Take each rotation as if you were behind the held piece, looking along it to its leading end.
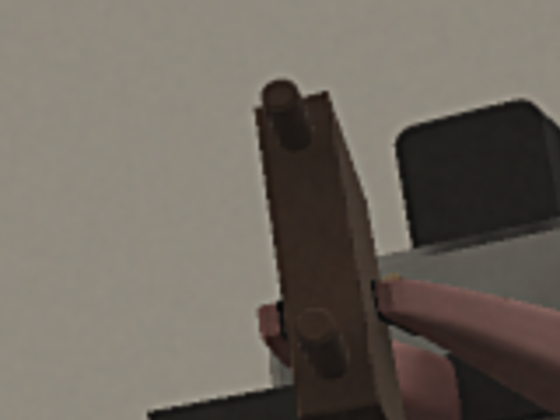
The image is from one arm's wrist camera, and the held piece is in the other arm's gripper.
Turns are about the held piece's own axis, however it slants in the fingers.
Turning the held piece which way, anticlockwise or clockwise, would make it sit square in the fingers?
Anticlockwise
